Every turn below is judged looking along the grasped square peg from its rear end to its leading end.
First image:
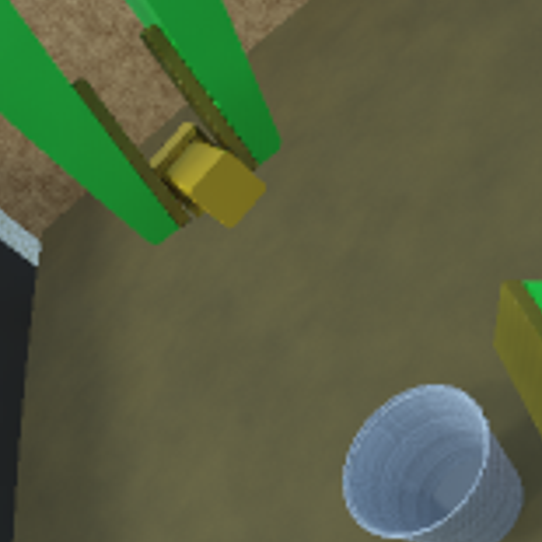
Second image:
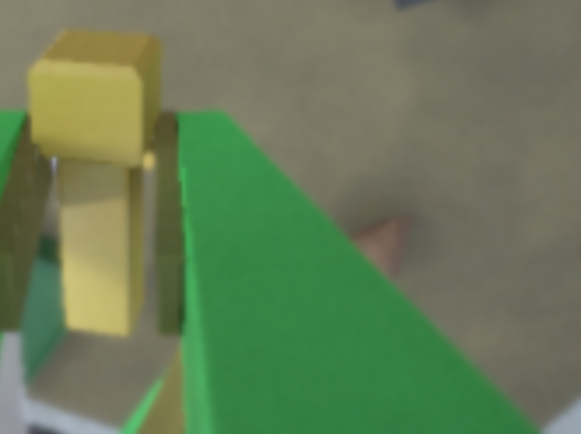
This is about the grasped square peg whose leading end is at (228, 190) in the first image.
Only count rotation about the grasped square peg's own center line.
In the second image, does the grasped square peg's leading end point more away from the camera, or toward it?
away
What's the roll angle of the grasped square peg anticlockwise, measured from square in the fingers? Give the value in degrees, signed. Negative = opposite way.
-10.9
